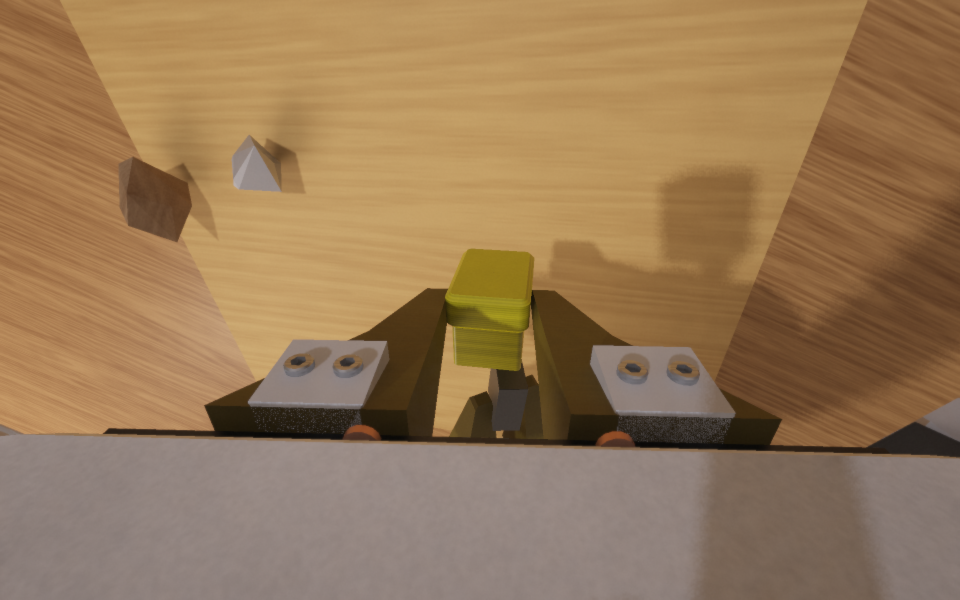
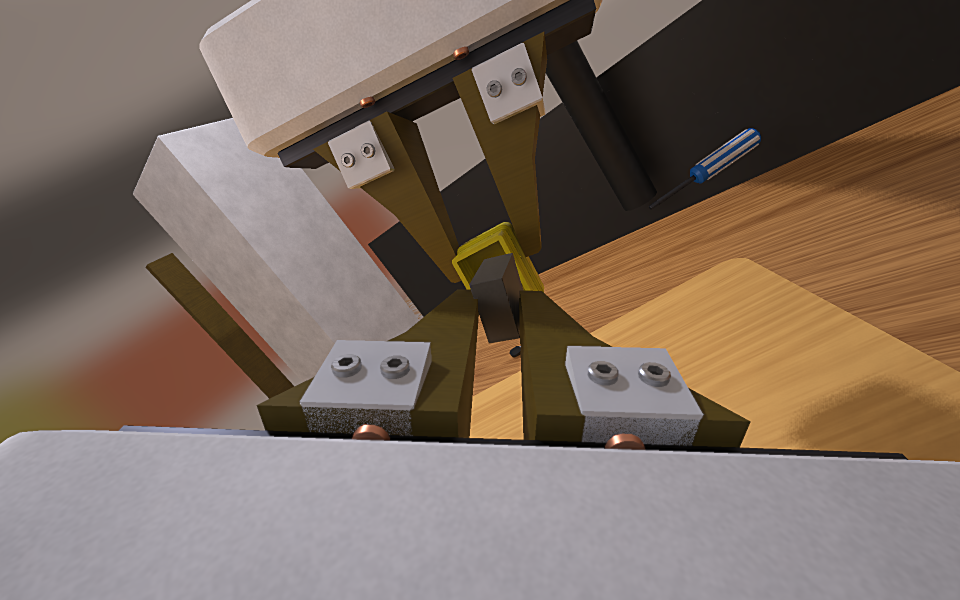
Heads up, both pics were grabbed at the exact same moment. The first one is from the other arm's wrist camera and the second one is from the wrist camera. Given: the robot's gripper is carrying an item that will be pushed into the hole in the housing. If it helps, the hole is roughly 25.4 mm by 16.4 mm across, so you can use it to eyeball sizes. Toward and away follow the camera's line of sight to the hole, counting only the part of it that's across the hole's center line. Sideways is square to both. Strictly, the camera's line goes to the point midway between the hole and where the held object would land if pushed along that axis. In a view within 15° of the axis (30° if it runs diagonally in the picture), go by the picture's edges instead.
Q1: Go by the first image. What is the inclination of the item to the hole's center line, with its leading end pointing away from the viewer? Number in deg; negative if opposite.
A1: -5
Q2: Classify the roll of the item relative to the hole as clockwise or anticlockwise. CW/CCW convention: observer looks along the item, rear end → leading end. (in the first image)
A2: Clockwise
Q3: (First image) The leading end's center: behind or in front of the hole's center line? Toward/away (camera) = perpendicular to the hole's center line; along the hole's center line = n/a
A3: In front
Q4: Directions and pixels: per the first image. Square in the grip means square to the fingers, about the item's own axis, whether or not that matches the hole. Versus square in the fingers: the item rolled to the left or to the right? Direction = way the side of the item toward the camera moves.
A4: Left
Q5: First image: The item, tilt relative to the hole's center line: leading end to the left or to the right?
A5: Right
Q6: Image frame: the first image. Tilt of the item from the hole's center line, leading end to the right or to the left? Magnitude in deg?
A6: Right, 5°
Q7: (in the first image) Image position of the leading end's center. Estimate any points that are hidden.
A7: (509, 367)
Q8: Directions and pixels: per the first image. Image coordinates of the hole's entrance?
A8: (492, 338)
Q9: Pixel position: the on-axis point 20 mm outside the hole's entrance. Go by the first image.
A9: (491, 385)
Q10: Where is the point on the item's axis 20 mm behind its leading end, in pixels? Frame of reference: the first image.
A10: (503, 407)
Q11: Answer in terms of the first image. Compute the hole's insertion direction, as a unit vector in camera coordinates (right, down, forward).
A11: [0.00, -0.85, -0.52]
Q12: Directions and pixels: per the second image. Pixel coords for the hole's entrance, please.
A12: (495, 284)
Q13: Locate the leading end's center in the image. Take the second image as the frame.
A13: (506, 282)
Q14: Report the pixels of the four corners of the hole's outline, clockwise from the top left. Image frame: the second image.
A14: (456, 262), (498, 240), (533, 305), (492, 325)
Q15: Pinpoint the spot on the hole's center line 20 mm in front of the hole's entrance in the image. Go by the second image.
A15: (486, 302)
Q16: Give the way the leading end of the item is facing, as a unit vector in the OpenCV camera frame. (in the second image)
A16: [0.20, -0.41, 0.89]
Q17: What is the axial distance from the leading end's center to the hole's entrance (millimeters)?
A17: 10.7 mm
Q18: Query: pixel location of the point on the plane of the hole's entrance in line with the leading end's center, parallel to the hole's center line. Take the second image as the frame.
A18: (509, 274)
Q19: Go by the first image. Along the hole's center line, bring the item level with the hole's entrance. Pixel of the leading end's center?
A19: (511, 341)
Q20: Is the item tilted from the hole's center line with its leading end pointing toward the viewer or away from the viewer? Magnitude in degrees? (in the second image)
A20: Toward, 7°
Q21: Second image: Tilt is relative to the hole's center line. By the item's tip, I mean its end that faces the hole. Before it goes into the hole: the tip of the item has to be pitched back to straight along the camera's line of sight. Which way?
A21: Away from the lens
